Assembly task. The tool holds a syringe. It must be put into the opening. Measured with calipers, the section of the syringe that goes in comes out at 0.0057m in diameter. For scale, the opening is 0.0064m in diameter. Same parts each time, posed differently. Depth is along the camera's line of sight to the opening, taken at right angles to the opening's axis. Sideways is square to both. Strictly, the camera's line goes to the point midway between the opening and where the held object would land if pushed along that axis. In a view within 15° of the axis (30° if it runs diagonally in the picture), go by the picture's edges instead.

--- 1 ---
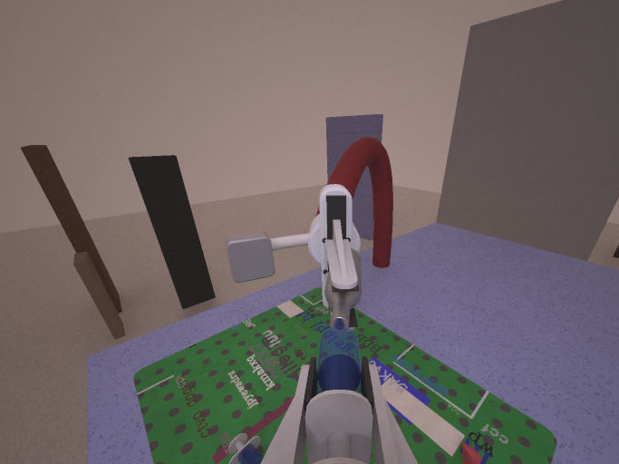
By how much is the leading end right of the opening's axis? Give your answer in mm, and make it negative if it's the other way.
-0.4
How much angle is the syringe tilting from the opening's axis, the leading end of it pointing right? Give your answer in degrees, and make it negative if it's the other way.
-4
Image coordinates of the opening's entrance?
[339, 325]
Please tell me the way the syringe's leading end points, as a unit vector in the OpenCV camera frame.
[-0.01, -0.34, 0.94]

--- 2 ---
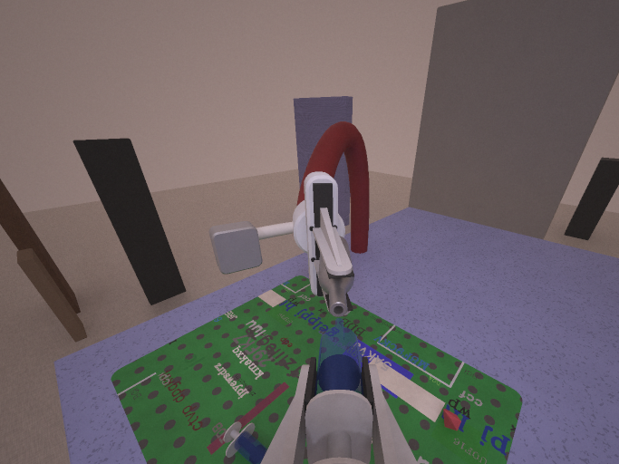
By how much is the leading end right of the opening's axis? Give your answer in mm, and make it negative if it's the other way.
0.0
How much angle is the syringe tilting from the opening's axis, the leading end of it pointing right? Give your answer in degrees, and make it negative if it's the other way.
2
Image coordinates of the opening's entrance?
[338, 310]
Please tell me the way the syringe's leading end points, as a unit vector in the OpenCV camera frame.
[-0.01, -0.34, 0.94]

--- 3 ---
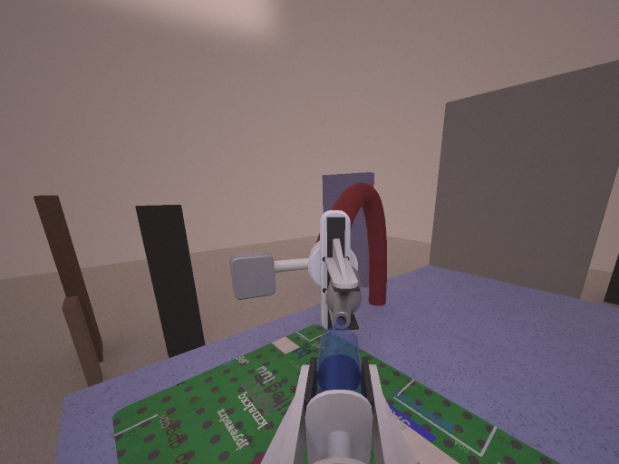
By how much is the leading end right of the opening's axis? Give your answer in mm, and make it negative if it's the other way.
-1.4
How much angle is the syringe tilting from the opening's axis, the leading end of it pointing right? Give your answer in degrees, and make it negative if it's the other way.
-3
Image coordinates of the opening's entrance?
[341, 320]
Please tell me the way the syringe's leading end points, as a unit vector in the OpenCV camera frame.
[-0.01, -0.34, 0.94]

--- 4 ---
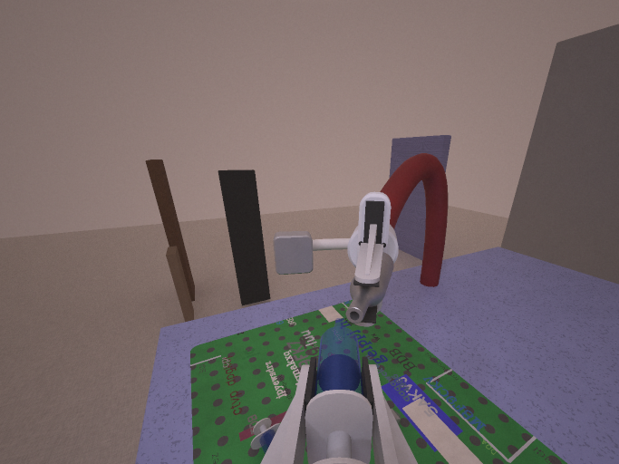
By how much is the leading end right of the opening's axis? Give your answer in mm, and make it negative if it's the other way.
-6.6
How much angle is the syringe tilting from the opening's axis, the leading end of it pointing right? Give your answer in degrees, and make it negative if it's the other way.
-16
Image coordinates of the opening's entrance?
[354, 315]
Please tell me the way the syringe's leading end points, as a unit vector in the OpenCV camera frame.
[-0.01, -0.34, 0.94]
